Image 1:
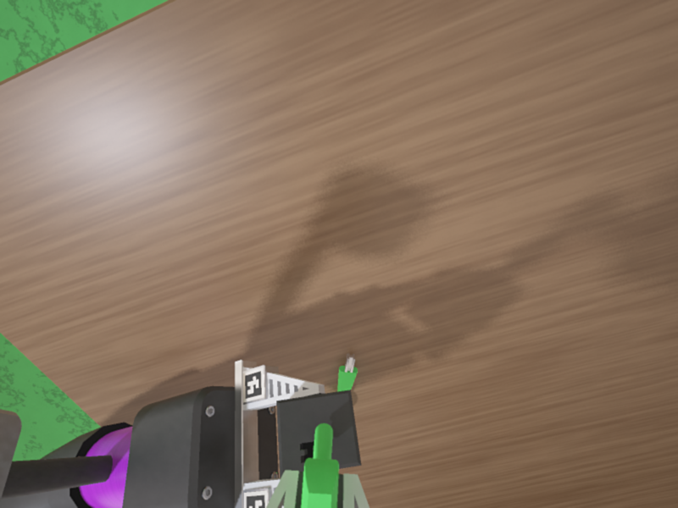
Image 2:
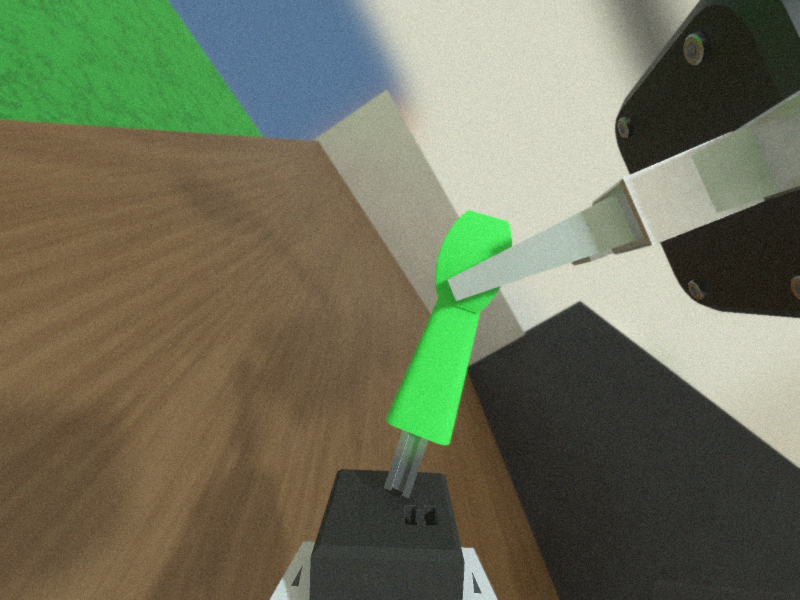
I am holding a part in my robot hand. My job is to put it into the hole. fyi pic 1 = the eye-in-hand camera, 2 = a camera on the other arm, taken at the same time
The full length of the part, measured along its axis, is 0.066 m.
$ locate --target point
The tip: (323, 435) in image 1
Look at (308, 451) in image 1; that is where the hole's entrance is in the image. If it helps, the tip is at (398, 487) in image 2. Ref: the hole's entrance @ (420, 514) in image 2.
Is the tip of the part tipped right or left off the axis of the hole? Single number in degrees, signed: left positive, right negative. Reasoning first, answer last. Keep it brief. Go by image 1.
Tip at (323, 435)
50 mm back along its center line: (320, 486)
If it were straight, that would be at (316, 432)
The difference has a component of 4.9 px right
At about 3.57 px/mm, that's 4.9 / 3.57 = 1.4 mm
Its rear end leans asin(1.4 / 50) = 2° that way, so its tip points left
Answer: 2
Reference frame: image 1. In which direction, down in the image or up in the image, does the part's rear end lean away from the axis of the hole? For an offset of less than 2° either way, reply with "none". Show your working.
Tip at (323, 435)
50 mm back along its center line: (320, 486)
If it were straight, that would be at (316, 432)
The difference has a component of 54.2 px down in the image
At about 4.14 px/mm, that's 54.2 / 4.14 = 13.1 mm
Its rear end leans asin(13.1 / 50) = 15° that way, so its tip points up in the image
Answer: down
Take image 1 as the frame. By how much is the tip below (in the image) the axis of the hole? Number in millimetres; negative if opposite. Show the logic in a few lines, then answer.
Tip at (323, 435), hole at (308, 451)
Gap along the axis ≈ 2.4 mm
Pushed straight in, it lands at (324, 435)
Its miss has a component of 16.2 px up in the image
Scale that way ≈ 2.74 px/mm
Offset = 16.2 / 2.74 = 5.9 mm
Answer: -5.9
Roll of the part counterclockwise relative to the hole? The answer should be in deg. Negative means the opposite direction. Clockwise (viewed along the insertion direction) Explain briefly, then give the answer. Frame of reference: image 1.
Across its tip, its midline runs from (316, 434) to (331, 435)
Matched to the hole, that would run from (316, 436) to (331, 434)
So it's rolled about 11° clockwise
Answer: -11
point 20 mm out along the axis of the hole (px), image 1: (304, 453)
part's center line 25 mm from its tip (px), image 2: (431, 388)
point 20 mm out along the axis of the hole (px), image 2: (425, 426)
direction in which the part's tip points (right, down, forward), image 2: [-0.30, 0.95, 0.07]
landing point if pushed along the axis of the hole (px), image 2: (398, 496)
